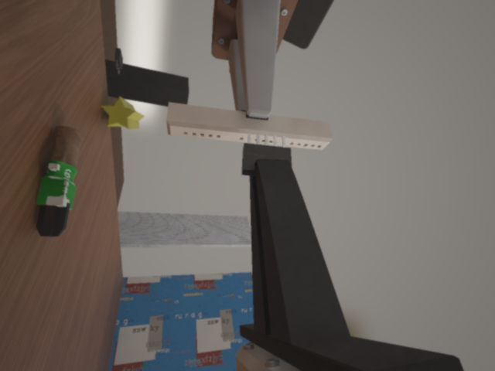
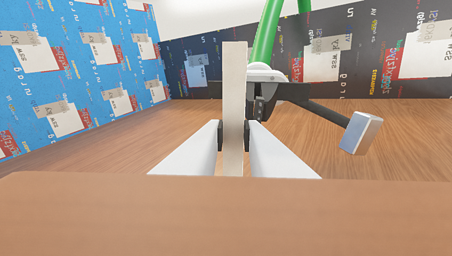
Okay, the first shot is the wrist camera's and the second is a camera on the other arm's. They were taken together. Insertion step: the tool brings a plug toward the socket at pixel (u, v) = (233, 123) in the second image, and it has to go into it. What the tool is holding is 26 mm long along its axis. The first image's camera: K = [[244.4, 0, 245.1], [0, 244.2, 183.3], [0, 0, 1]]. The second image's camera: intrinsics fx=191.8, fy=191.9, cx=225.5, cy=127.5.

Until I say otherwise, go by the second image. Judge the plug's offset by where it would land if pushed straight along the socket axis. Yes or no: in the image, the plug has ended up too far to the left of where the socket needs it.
No
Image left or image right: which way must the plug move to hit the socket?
Image left
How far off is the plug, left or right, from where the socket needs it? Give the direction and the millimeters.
18 mm right
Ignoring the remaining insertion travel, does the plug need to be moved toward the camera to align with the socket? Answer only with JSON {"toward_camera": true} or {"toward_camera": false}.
{"toward_camera": false}
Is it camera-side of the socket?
Yes.
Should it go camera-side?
No.
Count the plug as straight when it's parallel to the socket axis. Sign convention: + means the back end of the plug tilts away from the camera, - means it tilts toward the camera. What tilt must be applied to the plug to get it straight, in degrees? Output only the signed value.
-4
